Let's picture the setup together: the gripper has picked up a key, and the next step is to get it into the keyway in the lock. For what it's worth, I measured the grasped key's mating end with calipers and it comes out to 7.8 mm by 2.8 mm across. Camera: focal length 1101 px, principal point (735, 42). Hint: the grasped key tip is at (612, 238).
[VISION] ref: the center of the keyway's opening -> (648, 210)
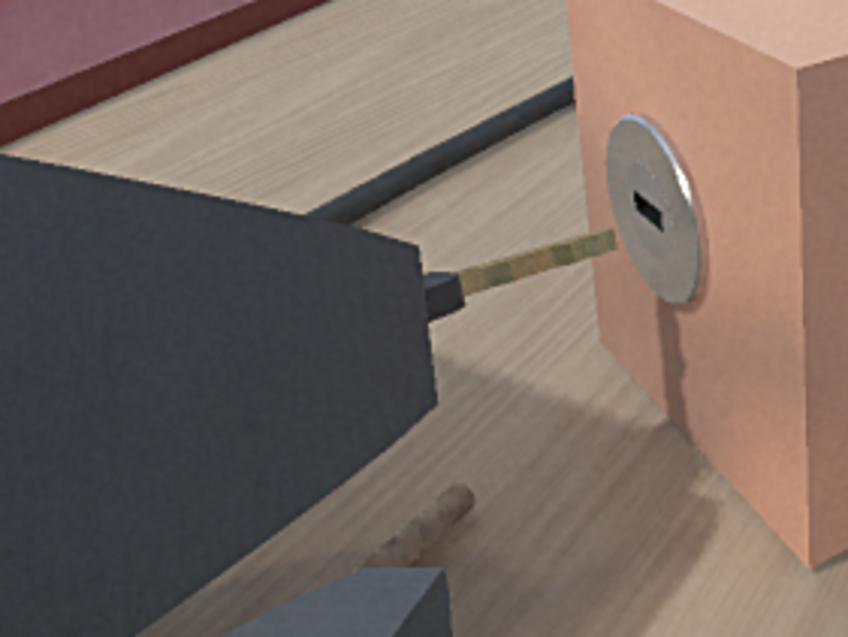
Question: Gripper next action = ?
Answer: Roll the key 25 degrees clockwise, as seen from its back end. Shift the key 2.1 mm up in the image and 1.3 mm closer to the camera. Then guide it straight in.
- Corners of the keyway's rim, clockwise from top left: (633, 188), (662, 211), (663, 233), (635, 209)
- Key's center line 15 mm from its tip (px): (506, 270)
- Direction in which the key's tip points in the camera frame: [0.86, -0.19, 0.47]
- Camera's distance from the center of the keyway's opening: 15.3 cm
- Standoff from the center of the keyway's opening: 5.6 mm
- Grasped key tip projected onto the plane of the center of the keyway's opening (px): (649, 226)
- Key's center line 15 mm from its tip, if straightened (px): (508, 274)
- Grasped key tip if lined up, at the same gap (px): (611, 222)
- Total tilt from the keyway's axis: 2 degrees
